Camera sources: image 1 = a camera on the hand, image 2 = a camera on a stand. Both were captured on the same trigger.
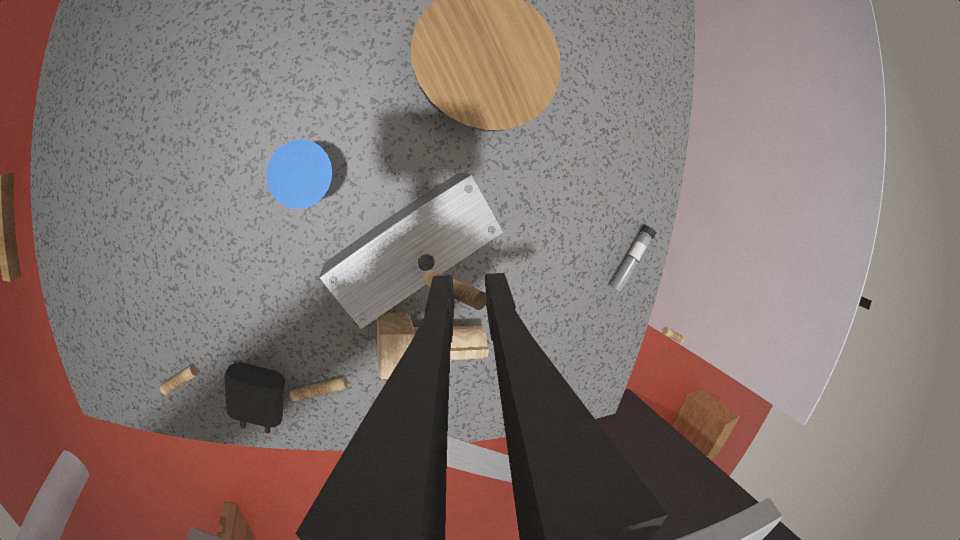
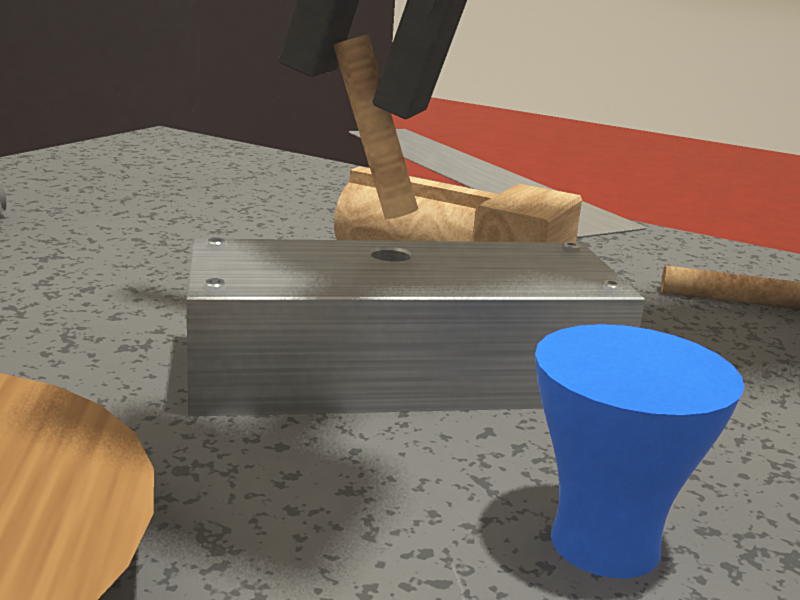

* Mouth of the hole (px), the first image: [426, 263]
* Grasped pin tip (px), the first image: [429, 277]
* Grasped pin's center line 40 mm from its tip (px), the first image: [479, 300]
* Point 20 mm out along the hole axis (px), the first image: [433, 275]
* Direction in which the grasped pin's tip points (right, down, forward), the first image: [-0.64, -0.23, 0.73]
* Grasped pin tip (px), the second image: [401, 213]
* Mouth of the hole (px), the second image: [391, 254]
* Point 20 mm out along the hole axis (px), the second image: [396, 169]
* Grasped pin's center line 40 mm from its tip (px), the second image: [351, 42]
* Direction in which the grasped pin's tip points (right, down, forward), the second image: [0.28, 0.93, 0.25]
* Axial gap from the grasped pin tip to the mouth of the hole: 8.6 mm
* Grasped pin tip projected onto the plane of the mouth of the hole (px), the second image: [399, 248]
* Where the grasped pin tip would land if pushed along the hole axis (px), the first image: [426, 272]

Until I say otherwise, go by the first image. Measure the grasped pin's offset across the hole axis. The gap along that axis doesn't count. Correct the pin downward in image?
No

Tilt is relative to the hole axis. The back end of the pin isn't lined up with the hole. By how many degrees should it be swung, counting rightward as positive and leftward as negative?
-21°

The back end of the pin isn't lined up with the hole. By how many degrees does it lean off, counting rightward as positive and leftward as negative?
+21°

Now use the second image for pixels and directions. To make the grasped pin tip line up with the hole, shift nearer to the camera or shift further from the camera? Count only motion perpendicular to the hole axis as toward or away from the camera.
Nearer

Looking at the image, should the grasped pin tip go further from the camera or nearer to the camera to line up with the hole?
Nearer
